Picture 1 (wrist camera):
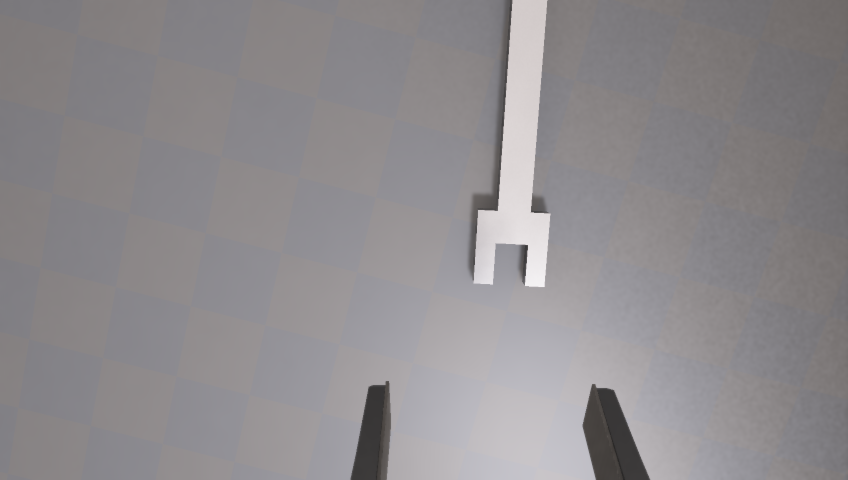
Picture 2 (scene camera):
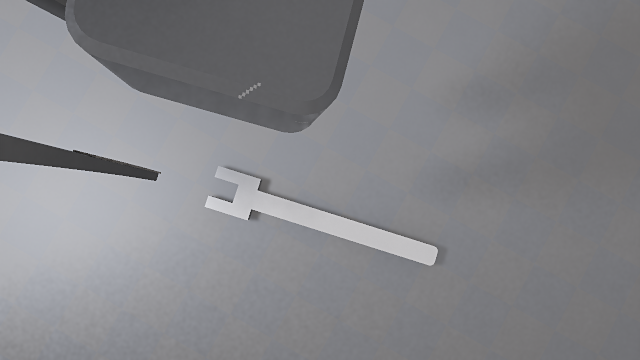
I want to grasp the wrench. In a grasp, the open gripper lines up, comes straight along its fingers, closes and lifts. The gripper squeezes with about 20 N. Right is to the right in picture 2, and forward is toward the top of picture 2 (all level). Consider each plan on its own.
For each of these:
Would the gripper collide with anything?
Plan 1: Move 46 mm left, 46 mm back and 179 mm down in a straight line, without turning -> Yes.
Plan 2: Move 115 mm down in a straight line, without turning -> No.
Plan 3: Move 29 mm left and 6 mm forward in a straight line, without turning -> No.
